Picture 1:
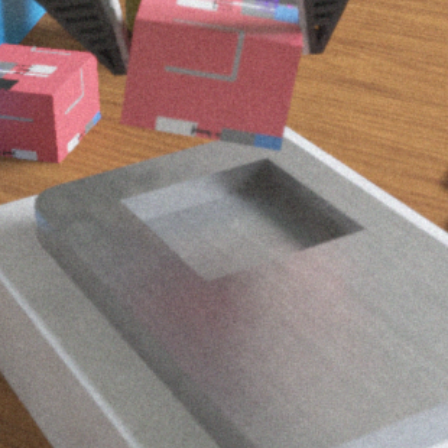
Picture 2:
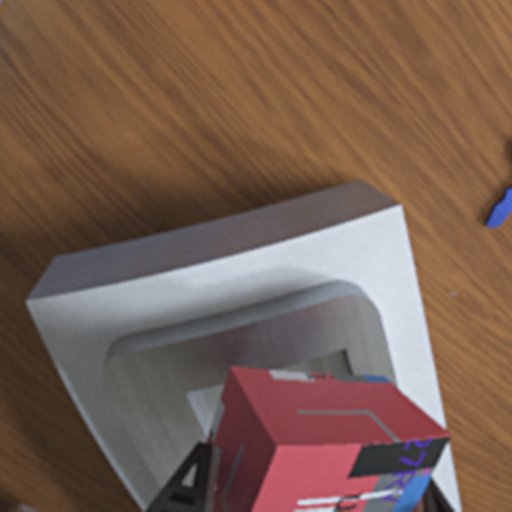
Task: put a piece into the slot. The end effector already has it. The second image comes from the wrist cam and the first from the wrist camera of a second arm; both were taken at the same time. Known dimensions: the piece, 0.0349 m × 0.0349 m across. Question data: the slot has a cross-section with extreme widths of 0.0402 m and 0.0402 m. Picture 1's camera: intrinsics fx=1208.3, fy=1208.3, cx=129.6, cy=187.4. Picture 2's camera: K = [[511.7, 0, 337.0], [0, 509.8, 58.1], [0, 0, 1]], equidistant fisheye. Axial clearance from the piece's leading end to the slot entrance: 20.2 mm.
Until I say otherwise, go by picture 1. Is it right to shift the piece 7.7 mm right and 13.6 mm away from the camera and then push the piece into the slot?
Not yet. That move goes the wrong way. Tilt the piece's tail end 10.5 degrees left and 2.9 degrees towards the camera, pivoting on its leading end. Turn it 33.1 degrees counterclockwise, as seen from its tail end. Move the piece 7.7 mm right and 13.6 mm towards the camera. Then slide it straight in.
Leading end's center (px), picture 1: (204, 107)
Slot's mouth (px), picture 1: (239, 214)
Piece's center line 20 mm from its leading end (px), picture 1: (218, 24)
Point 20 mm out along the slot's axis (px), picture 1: (239, 134)
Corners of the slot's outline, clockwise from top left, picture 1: (120, 200), (266, 157), (366, 229), (207, 281)
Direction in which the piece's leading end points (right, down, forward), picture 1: [-0.14, 0.89, 0.44]
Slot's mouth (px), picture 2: (288, 429)
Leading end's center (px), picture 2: (288, 438)
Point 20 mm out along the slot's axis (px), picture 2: (305, 481)
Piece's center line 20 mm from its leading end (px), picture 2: (330, 500)
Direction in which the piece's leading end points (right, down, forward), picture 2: [-0.45, 0.00, 0.89]
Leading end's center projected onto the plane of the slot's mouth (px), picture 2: (272, 386)
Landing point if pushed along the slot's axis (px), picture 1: (205, 185)
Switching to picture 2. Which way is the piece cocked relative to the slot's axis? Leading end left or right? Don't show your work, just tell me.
Left
